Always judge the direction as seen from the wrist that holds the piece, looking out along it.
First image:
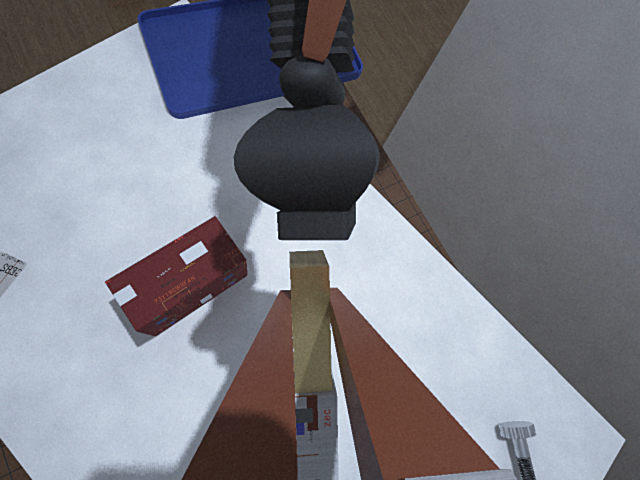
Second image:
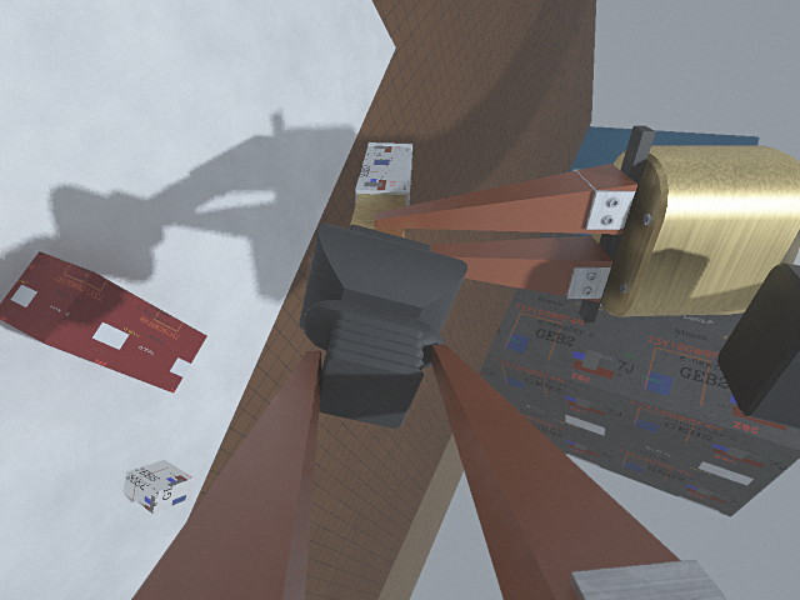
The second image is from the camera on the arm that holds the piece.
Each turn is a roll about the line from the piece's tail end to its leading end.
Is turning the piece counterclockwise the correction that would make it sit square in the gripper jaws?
Yes
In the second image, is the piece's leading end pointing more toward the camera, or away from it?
Away
